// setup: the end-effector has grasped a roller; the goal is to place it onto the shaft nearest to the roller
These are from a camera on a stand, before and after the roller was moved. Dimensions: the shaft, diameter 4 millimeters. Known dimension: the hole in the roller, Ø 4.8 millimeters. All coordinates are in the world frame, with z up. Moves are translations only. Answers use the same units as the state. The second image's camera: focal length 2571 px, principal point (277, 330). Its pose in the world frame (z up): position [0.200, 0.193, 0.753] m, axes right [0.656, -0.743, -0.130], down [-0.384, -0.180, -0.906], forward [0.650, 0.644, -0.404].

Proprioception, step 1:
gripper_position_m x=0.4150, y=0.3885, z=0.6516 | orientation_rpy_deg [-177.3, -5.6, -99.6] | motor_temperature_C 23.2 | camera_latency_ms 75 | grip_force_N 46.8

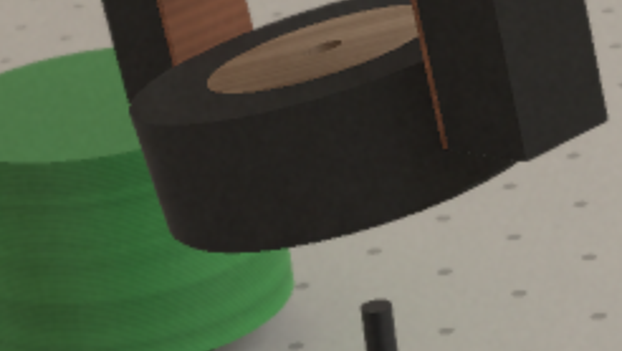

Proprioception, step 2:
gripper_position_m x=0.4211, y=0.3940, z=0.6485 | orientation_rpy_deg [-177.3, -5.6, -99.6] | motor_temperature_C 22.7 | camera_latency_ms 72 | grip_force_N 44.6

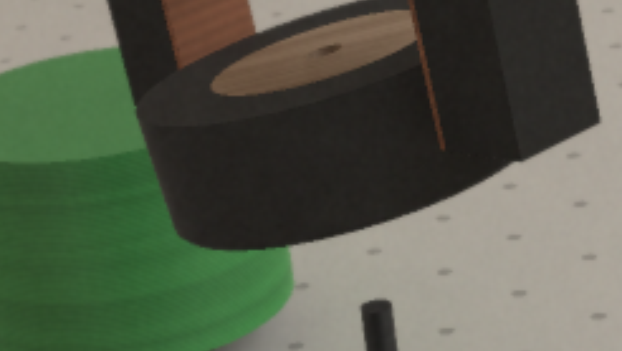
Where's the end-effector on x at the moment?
0.4211
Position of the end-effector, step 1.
x=0.4150, y=0.3885, z=0.6516
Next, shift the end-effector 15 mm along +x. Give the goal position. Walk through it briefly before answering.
Now at x=0.4211, y=0.3940, z=0.6485
Move by x=0.0150, y=0.0000, z=0.0000
x: 0.4211 + 0.0150 = 0.4361
y: 0.3940 + 0.0000 = 0.3940
z: 0.6485 + 0.0000 = 0.6485
Answer: x=0.4361, y=0.3940, z=0.6485
